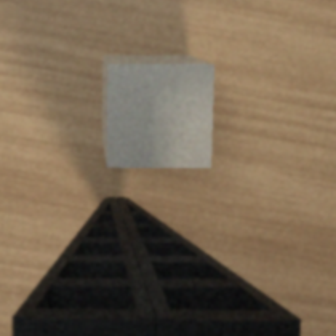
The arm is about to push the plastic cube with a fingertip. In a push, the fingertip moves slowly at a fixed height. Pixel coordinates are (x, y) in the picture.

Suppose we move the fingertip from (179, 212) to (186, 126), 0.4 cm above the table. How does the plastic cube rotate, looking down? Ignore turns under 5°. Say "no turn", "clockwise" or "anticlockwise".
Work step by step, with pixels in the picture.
In the picture, it goes mostly up.
The center of mass is at (152, 106). Projected to the push's height, it's at (147, 100).
The push's line passes right of the center of mass.
Pushing up, right of the center of mass, turns it counterclockwise.
Answer: anticlockwise
